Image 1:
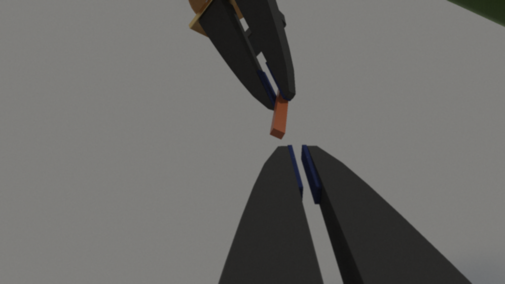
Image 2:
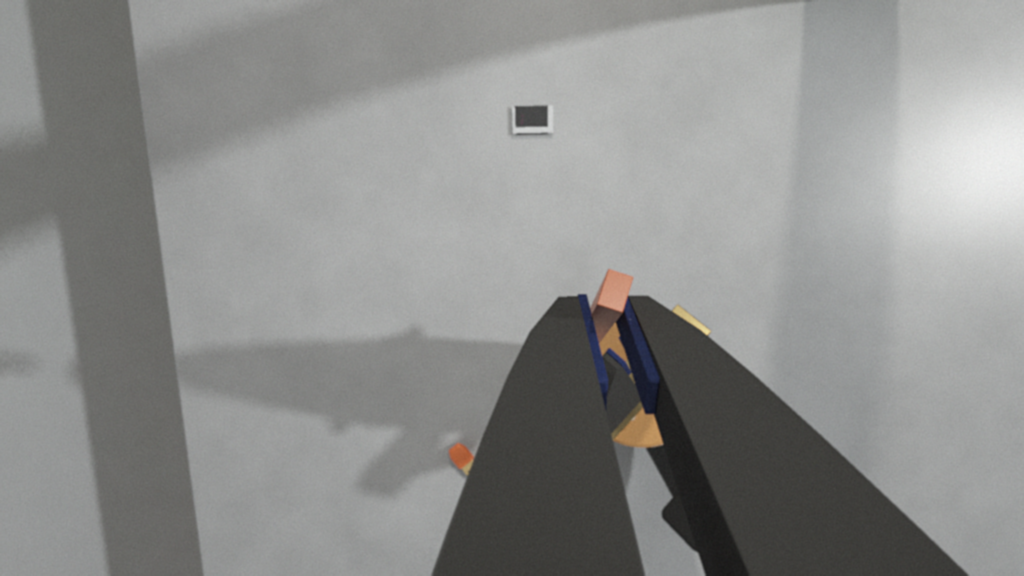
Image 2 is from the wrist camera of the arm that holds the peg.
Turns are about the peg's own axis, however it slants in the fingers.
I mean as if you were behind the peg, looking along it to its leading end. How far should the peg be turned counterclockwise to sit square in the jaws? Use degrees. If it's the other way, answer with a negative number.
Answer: 19.8
